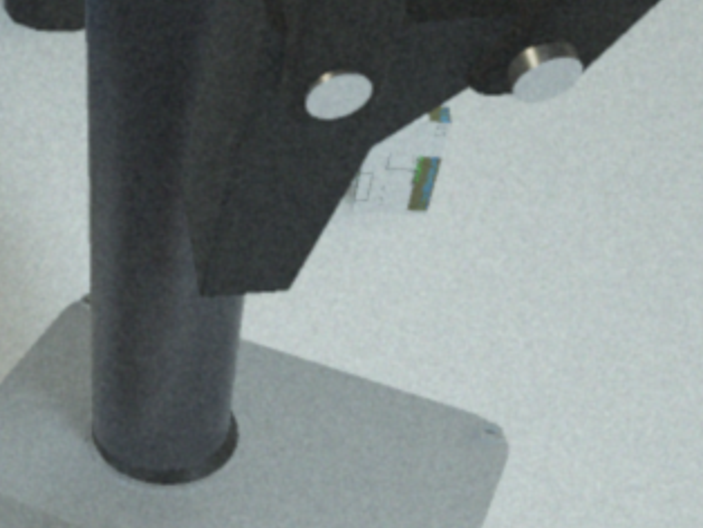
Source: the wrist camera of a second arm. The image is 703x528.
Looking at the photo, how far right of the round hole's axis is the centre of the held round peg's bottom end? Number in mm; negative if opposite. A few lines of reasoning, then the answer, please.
Tip at [159, 419], round hole at [164, 429]
Gap along the axis ≈ 3.5 mm
Pushed straight in, it lands at [159, 430]
Its miss has a component of 5.3 px left
Scale that way ≈ 4.38 px/mm
Offset = 5.3 / 4.38 = 1.2 mm
Answer: -1.2
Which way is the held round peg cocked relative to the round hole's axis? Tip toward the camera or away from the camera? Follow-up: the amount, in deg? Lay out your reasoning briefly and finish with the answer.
Tip at [159, 419]
50 mm back along its center line: [169, 239]
If it were straight, that would be at [169, 239]
The difference has a component of 0.1 px toward the camera
At about 3.11 px/mm, that's 0.1 / 3.11 = 0.0 mm
Its back end leans asin(0.0 / 50) = 0° that way
Answer: 0°
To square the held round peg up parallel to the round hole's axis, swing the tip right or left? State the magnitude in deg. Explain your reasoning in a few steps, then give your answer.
Tip at [159, 419]
50 mm back along its center line: [169, 239]
If it were straight, that would be at [169, 239]
The difference has a component of 0.1 px right
At about 5.27 px/mm, that's 0.1 / 5.27 = 0.0 mm
Its back end leans asin(0.0 / 50) = 0° that way
Answer: 0°
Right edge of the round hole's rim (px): [239, 433]
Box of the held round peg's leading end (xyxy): [92, 373, 228, 470]
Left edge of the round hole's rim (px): [91, 425]
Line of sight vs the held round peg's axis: 44°
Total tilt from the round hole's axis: 0°
